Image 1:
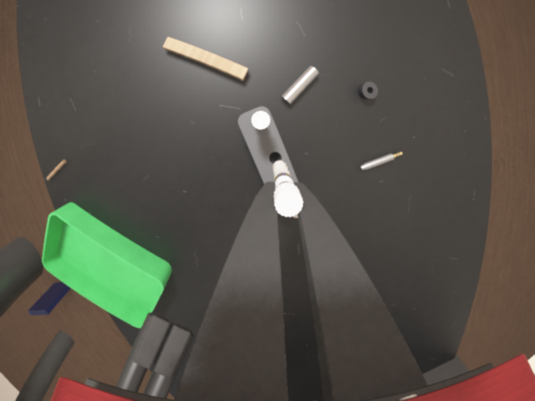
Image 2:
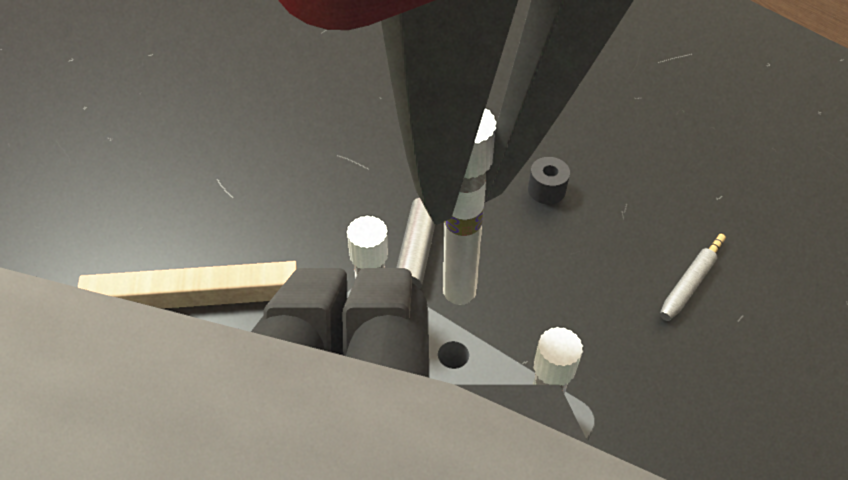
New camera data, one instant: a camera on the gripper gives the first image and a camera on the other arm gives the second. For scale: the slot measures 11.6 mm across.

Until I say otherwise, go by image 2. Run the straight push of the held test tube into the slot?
Not yet. Swing the held test tube's back end 3.1 deg away from the viewer, pivoting on its tip. Shift the held test tube 0.7 mm away from the viewer. Then push it straight in.
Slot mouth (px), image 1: (275, 157)
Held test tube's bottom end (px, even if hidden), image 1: (279, 167)
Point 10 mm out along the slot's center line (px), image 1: (276, 159)
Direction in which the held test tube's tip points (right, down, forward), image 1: [-0.01, -0.34, 0.94]
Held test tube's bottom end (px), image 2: (459, 291)
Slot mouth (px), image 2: (453, 354)
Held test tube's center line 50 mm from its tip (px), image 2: (464, 196)
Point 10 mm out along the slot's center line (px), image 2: (454, 340)
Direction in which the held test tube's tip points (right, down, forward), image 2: [0.01, 0.57, 0.82]
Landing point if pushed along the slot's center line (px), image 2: (454, 356)
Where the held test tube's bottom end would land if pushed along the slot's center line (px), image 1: (275, 158)
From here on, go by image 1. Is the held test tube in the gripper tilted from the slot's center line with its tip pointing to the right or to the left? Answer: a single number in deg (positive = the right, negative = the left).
2.5
